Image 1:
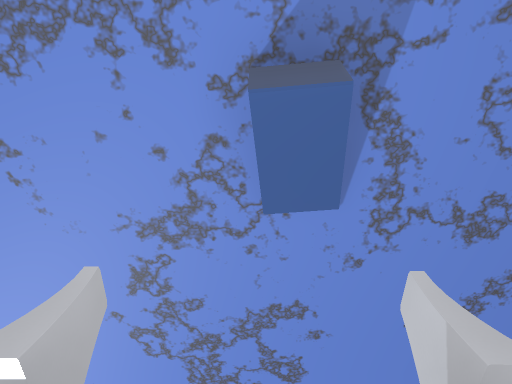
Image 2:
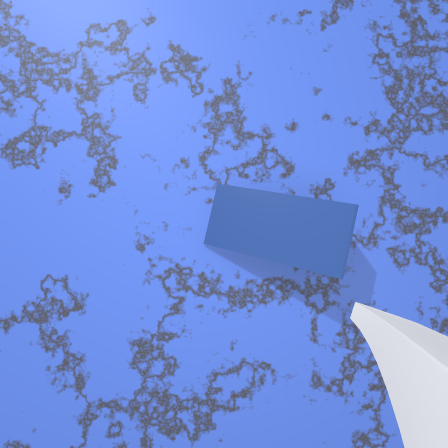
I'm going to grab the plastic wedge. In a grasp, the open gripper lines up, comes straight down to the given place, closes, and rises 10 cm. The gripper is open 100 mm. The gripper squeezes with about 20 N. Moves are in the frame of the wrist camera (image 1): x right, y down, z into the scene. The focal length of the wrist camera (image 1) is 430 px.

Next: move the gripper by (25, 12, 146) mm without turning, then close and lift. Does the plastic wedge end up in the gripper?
No.
